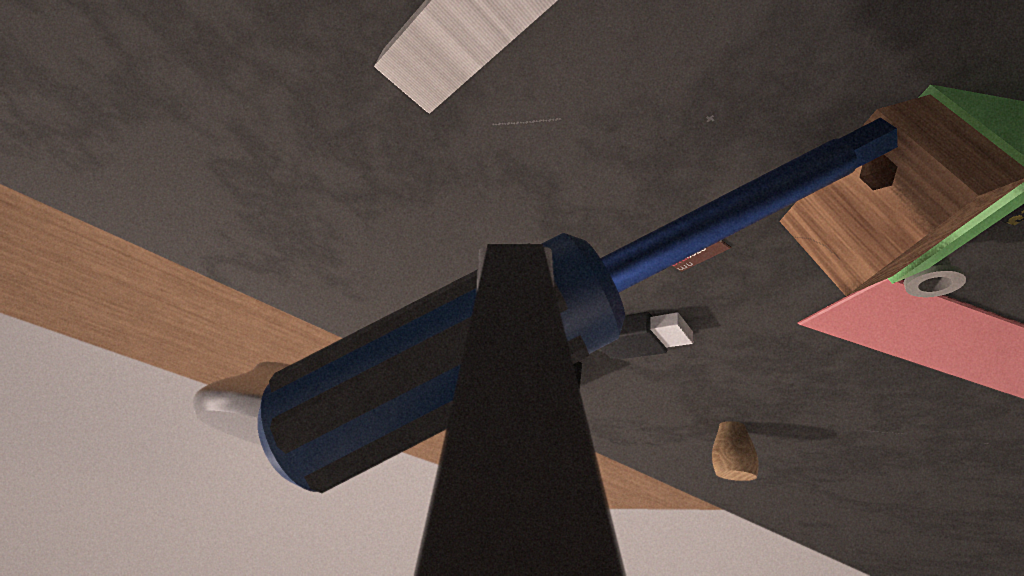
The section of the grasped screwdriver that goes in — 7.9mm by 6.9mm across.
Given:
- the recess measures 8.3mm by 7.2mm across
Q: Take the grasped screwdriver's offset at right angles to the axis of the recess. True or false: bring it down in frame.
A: True

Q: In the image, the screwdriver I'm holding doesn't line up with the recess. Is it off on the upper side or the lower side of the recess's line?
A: upper

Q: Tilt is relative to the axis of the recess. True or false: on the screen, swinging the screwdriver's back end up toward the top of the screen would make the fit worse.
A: False

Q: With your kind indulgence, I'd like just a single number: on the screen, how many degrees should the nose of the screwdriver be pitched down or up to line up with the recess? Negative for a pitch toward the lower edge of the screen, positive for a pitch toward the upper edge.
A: -9°

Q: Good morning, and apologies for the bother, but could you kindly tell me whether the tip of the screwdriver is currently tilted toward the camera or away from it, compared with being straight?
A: Toward

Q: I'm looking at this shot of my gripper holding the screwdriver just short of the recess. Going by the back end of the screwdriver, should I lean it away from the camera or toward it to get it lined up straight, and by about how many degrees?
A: Toward the camera, 15°

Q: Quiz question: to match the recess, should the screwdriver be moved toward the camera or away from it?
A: Away from it

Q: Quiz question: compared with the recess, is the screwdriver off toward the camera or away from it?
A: Toward it

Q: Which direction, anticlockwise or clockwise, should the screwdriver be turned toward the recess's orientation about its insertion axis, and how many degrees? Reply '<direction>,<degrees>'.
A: clockwise,7

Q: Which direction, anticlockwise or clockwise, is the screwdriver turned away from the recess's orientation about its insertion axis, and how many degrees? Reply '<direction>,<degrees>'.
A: anticlockwise,7
